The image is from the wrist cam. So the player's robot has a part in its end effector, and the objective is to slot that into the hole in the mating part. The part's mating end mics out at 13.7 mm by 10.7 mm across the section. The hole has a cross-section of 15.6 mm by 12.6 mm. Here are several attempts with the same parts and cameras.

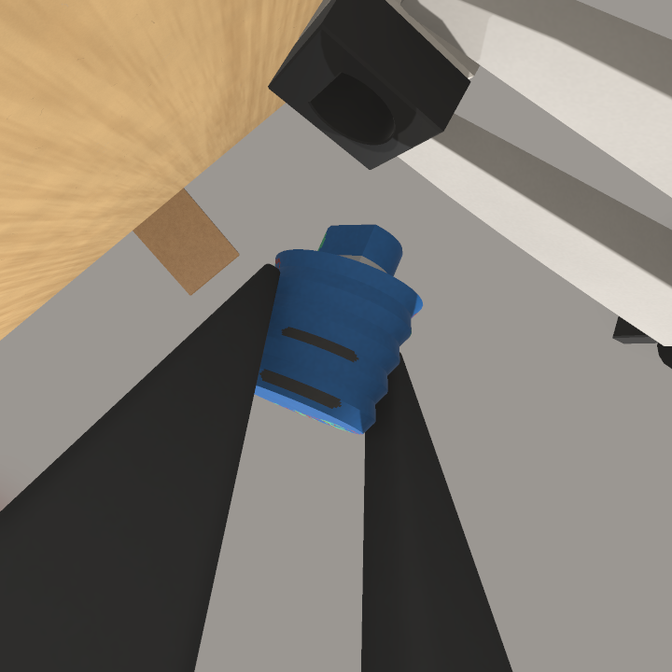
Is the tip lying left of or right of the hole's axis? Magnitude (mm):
Right, 13 mm

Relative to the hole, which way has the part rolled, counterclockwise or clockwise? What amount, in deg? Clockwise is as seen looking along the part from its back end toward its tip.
Clockwise, 18°
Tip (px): x=366, y=236
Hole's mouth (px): x=348, y=109
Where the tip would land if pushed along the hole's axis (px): x=401, y=174

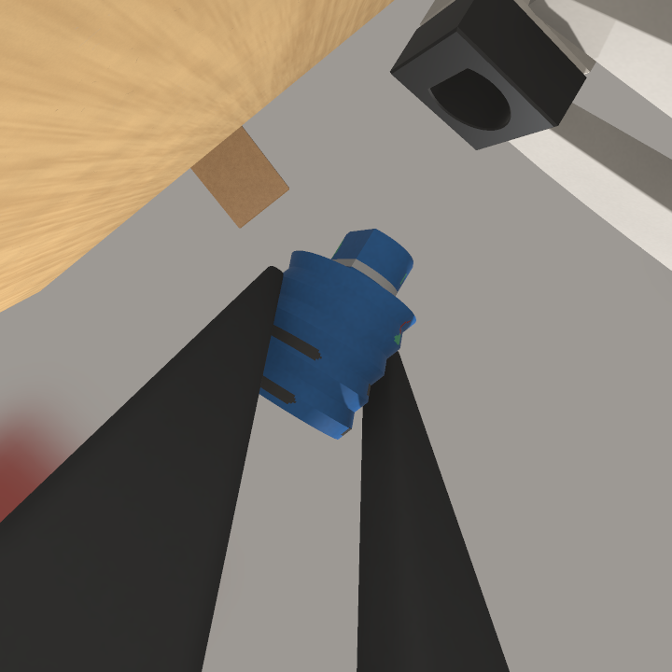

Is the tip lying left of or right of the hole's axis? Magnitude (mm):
0 mm

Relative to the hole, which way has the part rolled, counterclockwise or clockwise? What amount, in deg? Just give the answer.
0°
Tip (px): x=379, y=243
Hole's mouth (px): x=467, y=98
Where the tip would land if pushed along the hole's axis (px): x=467, y=98

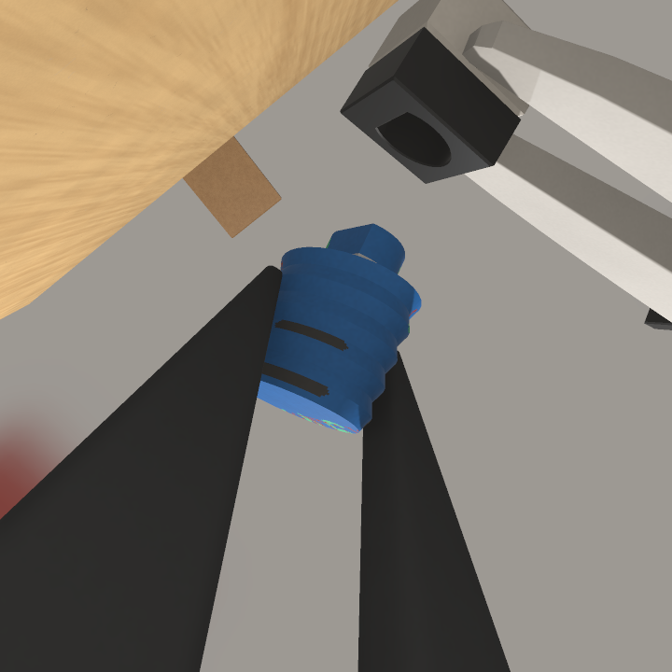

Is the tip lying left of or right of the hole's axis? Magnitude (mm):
Right, 3 mm

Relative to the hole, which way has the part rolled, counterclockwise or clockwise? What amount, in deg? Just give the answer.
Clockwise, 9°
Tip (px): x=369, y=239
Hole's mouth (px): x=411, y=138
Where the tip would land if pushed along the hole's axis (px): x=430, y=139

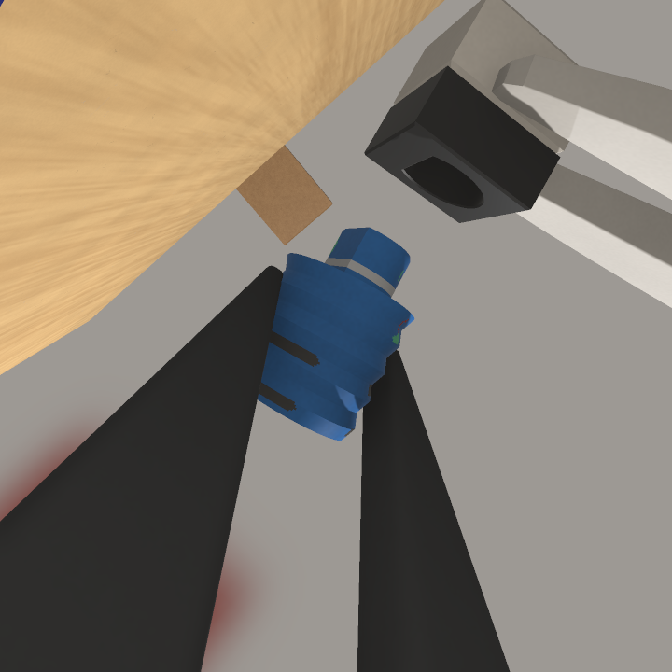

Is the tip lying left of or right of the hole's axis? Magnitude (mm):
Left, 4 mm

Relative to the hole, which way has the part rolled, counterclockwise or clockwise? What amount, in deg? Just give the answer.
Clockwise, 5°
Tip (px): x=375, y=239
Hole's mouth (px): x=440, y=181
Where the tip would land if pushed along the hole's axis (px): x=417, y=166

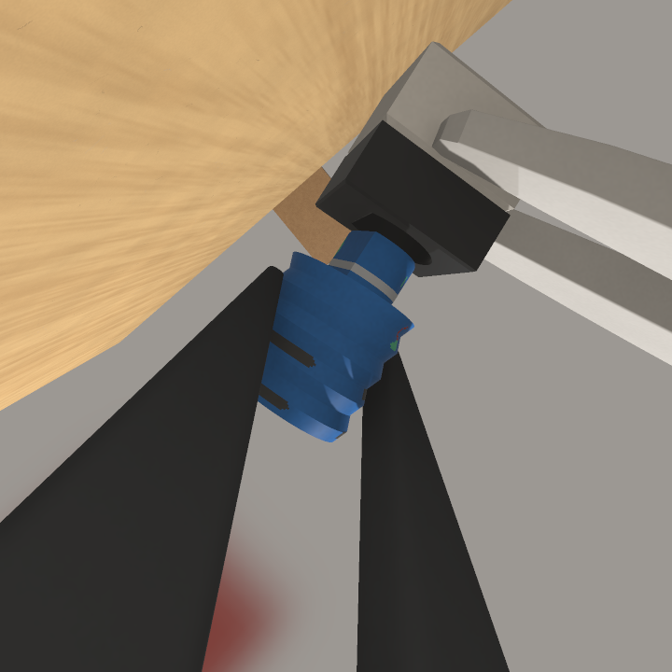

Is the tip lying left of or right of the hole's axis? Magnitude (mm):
0 mm

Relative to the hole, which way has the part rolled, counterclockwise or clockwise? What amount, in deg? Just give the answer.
Clockwise, 9°
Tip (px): x=381, y=243
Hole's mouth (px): x=387, y=236
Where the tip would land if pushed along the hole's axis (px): x=382, y=241

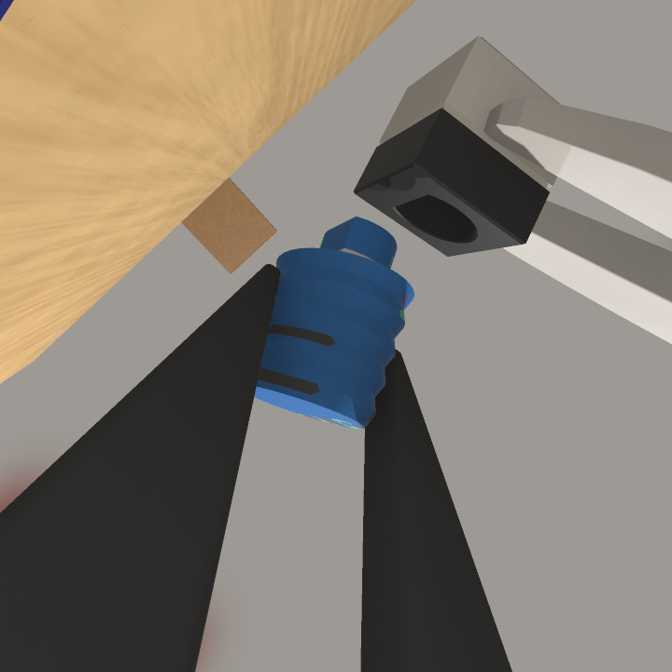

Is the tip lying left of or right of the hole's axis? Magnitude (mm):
Left, 10 mm

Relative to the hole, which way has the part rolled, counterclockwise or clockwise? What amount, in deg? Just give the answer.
Clockwise, 2°
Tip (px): x=359, y=233
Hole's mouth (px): x=432, y=217
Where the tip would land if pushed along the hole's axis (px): x=380, y=193

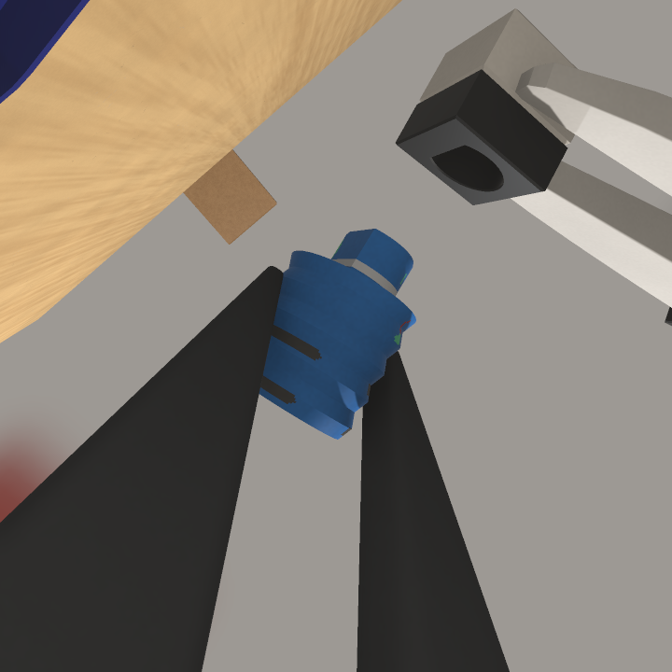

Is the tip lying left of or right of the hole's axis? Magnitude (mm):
Left, 7 mm

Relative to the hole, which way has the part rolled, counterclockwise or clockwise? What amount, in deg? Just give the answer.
0°
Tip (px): x=379, y=243
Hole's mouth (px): x=465, y=167
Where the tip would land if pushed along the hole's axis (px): x=451, y=113

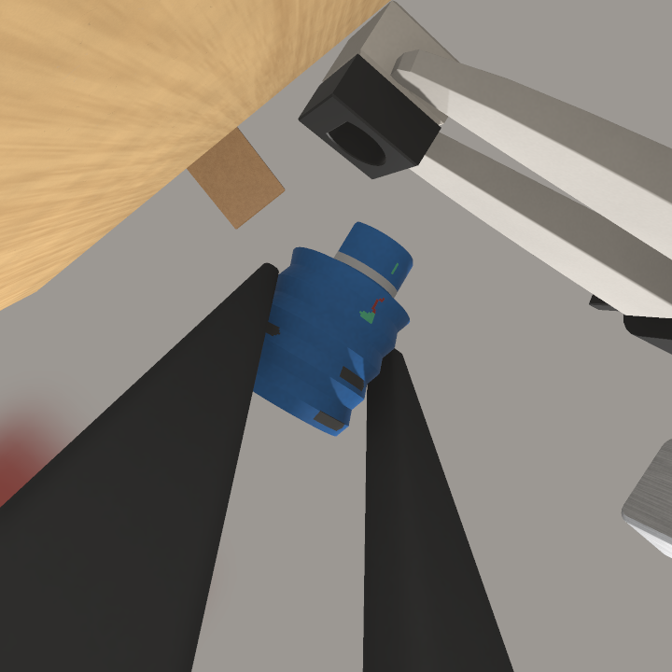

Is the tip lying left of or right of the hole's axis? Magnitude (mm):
Right, 14 mm

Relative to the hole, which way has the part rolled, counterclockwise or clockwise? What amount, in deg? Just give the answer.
Counterclockwise, 30°
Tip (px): x=378, y=242
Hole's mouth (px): x=354, y=142
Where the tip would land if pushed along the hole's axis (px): x=451, y=124
